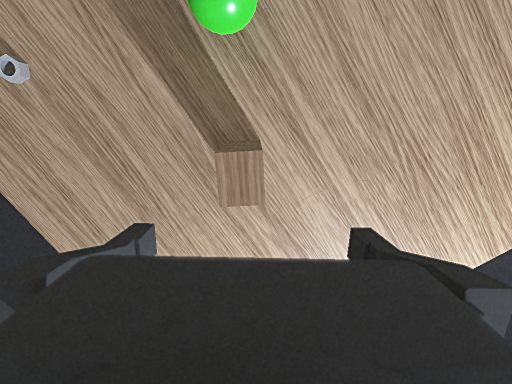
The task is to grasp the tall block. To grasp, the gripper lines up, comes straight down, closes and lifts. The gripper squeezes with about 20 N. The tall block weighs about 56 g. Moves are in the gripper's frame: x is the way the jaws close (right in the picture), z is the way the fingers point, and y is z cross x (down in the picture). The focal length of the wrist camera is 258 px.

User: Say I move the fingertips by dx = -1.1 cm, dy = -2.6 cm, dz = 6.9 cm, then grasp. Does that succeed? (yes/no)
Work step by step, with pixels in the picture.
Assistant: Open fingertips: [173, 162] and [304, 165]
Their height above the table: 6.3 cm
Way in: clear.
The fingers overlap it by 3.2 cm from their tips.
Width at the pads: 2.9 cm
Once gripped, the pads press on it head-on.
Weight: about 56 g
Center of mass: [243, 166], 0.4 cm horizontally from the middle of where it's gripped
The pads can hold that.
Answer: yes
